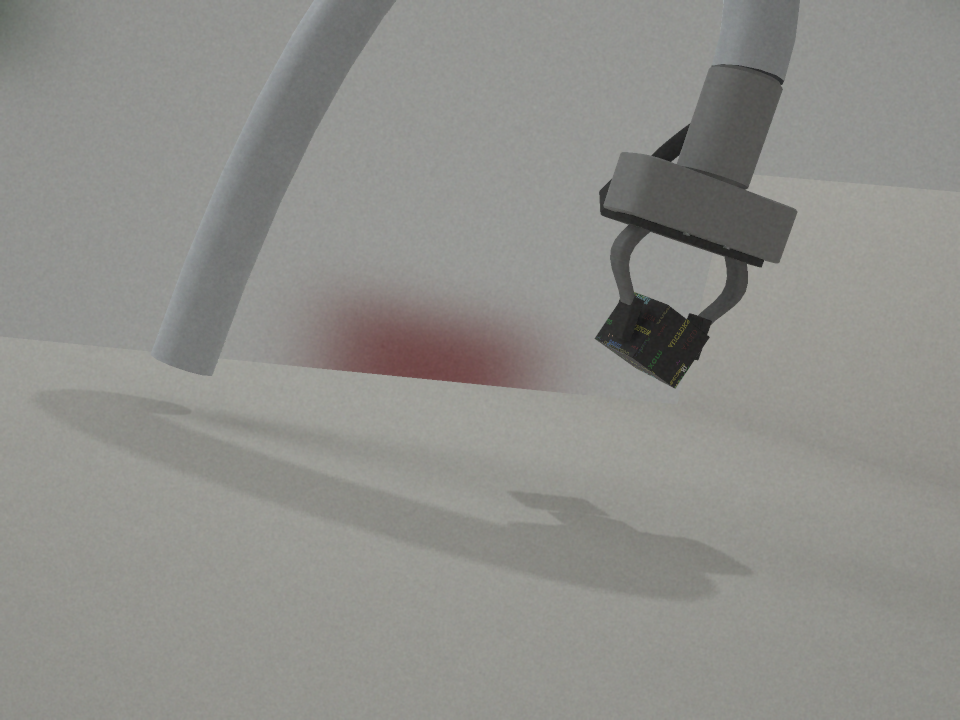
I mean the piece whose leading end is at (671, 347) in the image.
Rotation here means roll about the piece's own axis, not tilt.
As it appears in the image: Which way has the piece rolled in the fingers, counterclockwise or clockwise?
Clockwise

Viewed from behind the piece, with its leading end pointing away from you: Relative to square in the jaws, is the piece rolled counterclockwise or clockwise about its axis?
Counterclockwise

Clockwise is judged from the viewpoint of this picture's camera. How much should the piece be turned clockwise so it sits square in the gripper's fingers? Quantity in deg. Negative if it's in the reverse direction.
-18
